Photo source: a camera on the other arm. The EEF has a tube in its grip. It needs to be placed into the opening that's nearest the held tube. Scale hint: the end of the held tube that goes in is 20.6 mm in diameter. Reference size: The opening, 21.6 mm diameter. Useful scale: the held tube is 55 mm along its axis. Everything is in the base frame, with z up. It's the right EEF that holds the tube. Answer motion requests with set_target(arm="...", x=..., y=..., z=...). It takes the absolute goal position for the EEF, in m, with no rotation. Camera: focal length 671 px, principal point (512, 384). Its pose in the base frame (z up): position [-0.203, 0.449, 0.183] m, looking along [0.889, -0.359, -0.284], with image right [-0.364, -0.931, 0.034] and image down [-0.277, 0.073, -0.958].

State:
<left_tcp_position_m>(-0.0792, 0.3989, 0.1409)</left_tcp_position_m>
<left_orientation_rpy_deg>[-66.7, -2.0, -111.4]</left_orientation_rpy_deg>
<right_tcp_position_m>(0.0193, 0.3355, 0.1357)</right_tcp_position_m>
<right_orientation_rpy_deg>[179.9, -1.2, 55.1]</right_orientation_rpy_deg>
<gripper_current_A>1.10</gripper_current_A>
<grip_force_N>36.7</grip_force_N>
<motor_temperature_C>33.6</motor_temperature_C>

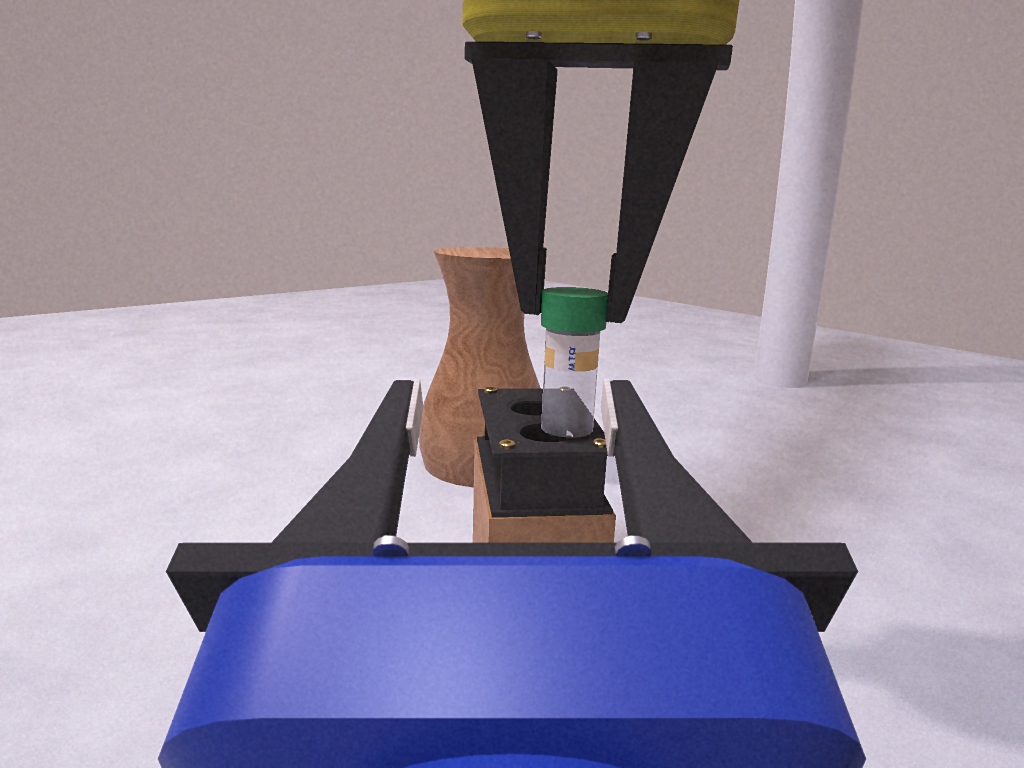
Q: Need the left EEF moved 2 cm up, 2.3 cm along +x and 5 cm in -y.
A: set_target(arm="left", x=-0.0562, y=0.3489, z=0.1609)
